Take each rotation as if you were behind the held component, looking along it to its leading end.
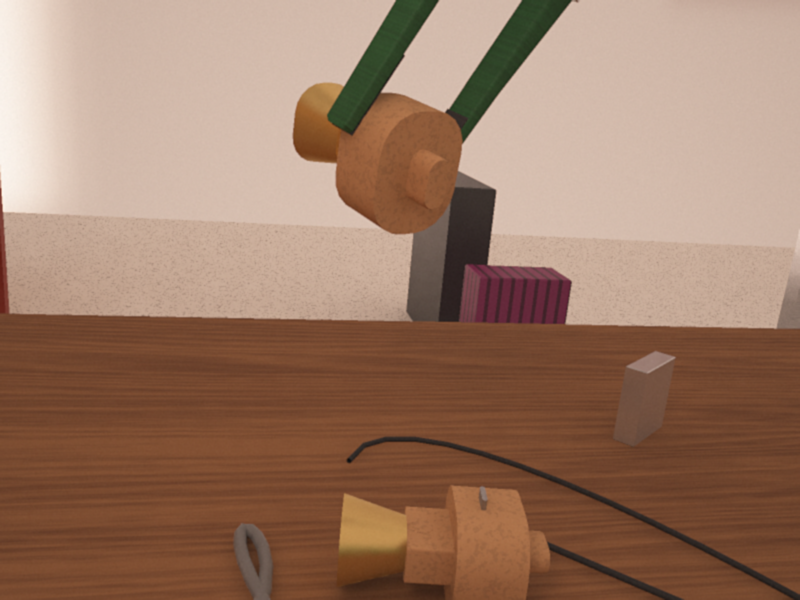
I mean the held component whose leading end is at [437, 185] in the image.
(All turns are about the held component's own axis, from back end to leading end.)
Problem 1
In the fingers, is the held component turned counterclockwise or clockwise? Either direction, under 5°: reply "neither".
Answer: clockwise
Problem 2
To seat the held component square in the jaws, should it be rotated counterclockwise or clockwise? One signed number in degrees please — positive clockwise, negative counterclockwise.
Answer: -32
